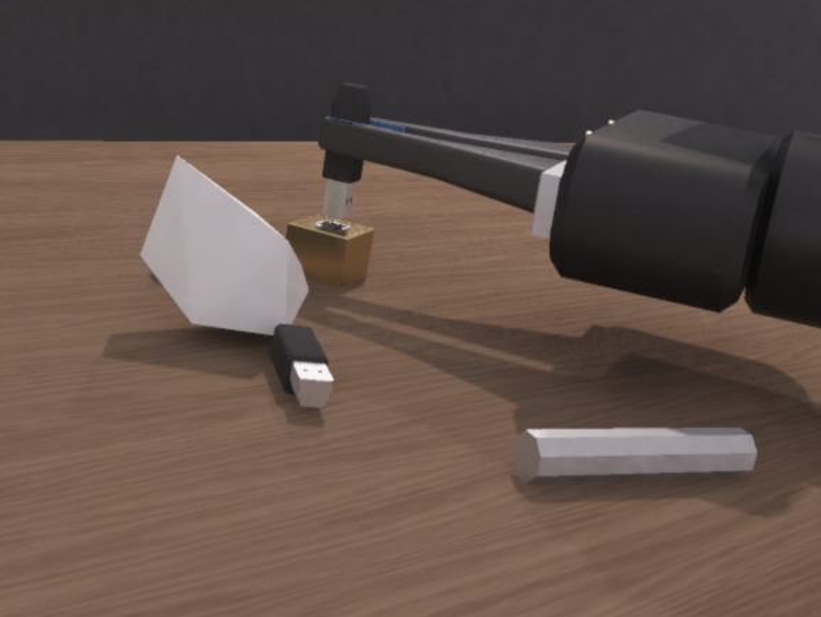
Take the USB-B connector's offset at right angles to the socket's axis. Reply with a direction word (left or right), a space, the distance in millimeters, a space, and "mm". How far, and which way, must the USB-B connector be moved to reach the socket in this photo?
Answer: left 1 mm
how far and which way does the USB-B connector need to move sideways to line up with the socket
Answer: 1 mm left
